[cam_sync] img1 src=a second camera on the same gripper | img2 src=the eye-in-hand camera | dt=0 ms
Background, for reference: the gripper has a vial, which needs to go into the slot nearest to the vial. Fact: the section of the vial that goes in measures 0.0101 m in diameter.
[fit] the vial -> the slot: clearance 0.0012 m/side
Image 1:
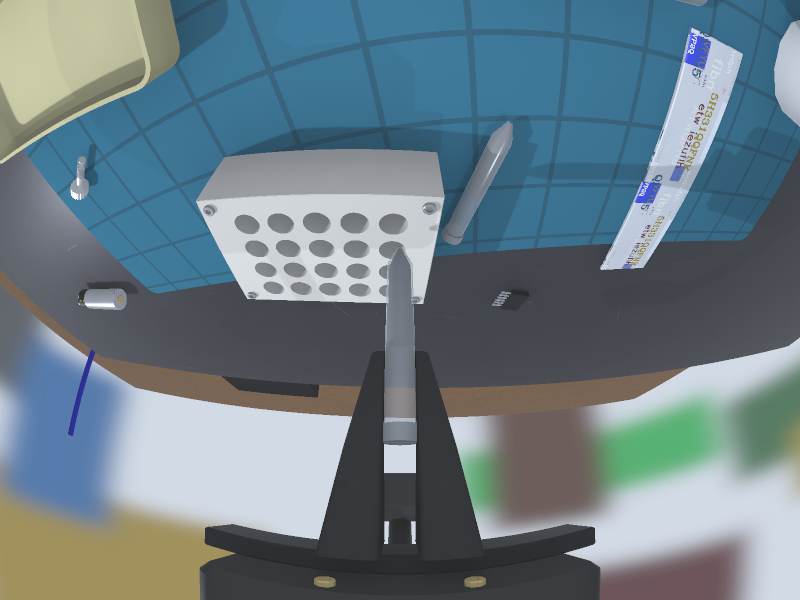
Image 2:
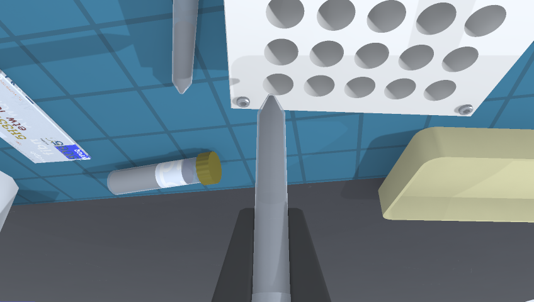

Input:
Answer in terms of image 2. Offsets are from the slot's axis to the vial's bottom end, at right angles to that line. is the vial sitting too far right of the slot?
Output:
no
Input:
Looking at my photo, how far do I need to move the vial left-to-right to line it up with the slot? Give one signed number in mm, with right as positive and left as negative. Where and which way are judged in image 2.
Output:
+2.7 mm
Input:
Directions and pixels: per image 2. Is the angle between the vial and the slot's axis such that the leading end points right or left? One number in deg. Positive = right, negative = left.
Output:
0.0
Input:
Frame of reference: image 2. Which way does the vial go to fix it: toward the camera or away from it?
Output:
Away from the camera, 4.7 mm.
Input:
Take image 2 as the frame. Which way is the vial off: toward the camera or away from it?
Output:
Toward the camera, 4.7 mm.
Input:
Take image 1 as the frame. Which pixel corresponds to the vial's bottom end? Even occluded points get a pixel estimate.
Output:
x=400, y=248
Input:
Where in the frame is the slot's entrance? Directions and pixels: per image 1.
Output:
x=393, y=224
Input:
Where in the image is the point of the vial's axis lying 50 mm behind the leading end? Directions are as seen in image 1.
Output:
x=400, y=361
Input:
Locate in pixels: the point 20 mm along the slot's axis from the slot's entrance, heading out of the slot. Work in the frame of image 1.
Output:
x=392, y=259
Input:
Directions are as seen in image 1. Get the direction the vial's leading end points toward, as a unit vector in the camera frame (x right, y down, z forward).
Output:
[0.00, -0.84, 0.55]
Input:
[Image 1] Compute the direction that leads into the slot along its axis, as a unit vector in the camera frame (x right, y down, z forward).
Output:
[0.00, -0.84, 0.55]
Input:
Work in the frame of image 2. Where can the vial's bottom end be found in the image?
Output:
x=271, y=95
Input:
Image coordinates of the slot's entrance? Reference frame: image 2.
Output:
x=278, y=84
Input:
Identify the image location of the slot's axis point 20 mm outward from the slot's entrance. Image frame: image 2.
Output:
x=278, y=124
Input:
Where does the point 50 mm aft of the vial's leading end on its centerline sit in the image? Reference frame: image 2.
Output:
x=271, y=220
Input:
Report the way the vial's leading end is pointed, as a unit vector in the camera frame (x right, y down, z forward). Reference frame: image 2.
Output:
[0.00, -0.84, 0.55]
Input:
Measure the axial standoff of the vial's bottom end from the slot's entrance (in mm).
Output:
10.0 mm
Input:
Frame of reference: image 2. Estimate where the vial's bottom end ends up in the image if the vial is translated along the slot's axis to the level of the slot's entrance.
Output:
x=271, y=76
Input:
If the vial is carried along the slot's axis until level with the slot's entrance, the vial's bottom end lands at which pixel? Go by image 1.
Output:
x=400, y=232
